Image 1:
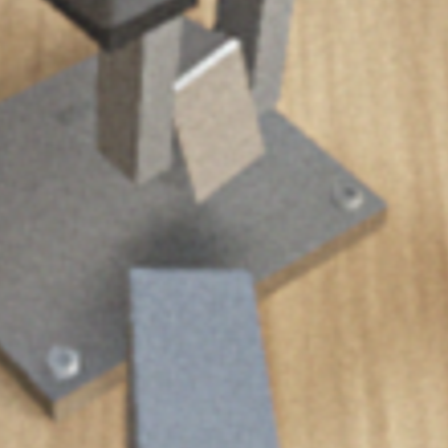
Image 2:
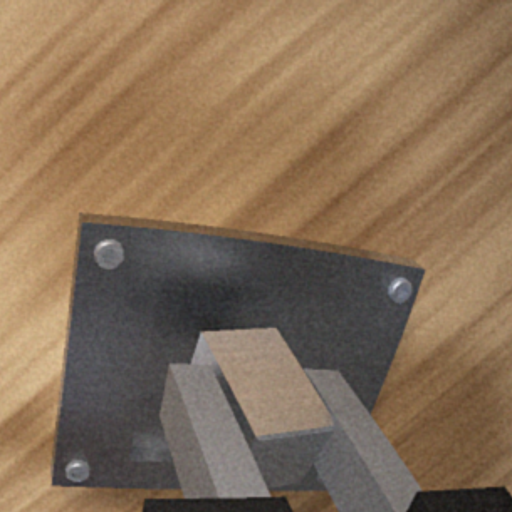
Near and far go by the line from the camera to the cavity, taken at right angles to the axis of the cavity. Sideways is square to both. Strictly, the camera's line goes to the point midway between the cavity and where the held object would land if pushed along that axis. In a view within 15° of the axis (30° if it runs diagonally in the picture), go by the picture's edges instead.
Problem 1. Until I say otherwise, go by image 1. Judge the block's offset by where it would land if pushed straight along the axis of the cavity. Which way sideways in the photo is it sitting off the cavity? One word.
right
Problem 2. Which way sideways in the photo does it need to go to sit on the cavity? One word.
left
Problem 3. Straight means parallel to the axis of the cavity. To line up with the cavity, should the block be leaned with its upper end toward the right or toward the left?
Its upper end should be leaned toward the right.
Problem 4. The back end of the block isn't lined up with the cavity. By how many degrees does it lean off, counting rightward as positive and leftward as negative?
-16°
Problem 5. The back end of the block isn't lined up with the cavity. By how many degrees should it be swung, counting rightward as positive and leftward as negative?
+16°
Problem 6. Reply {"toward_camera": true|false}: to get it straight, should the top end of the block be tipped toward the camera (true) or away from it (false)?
{"toward_camera": true}
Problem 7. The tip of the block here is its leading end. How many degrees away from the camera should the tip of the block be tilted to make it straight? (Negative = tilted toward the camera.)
3°
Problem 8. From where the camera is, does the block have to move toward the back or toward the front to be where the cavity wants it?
back
